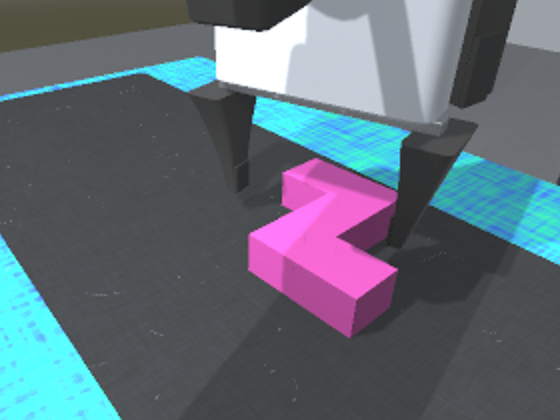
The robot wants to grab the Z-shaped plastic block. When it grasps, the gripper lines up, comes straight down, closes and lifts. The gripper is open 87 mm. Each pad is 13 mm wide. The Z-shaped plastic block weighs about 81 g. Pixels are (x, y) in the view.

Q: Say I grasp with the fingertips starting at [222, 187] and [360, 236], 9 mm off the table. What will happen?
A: A finger hits the Z-shaped plastic block on the way in.
